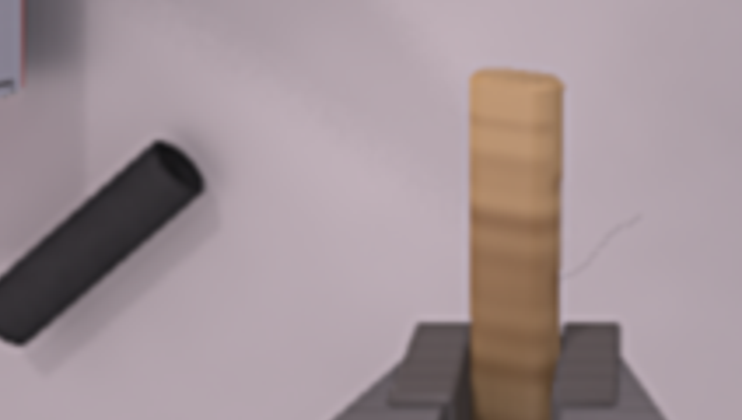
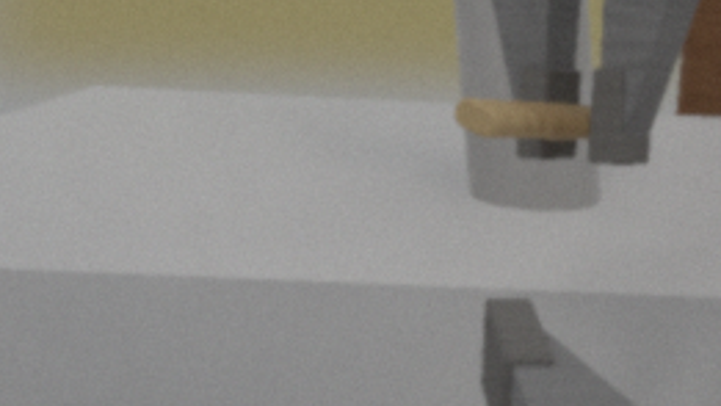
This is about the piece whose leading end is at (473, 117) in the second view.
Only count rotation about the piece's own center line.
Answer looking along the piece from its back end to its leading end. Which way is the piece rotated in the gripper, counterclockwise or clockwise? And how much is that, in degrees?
19.0° counterclockwise
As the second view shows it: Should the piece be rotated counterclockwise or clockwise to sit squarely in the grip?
counterclockwise
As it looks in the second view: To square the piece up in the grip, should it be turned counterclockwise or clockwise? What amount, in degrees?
19.0° counterclockwise
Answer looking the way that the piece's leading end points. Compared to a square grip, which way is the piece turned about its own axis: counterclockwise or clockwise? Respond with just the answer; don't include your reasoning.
counterclockwise
